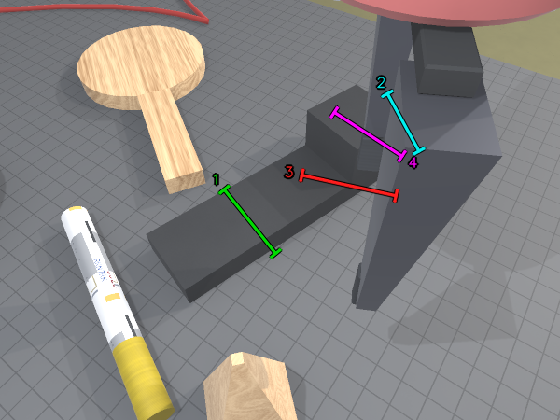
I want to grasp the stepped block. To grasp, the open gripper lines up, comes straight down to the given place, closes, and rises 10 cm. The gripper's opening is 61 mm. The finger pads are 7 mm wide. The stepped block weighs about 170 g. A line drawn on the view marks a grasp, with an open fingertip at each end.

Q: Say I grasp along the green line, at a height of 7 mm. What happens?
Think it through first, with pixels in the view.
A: Open fingertips: [224, 189] and [275, 253]
Way in: clear.
The fingers overlap it by 9 mm from their tips.
Width at the pads: 46 mm
Once gripped, the pads press on it head-on.
Weight: about 170 g
Center of mass: [305, 176], 46 mm horizontally from the middle of where it's gripped
The pads can hold that.
Answer: It's held firmly, and lifts cleanly.
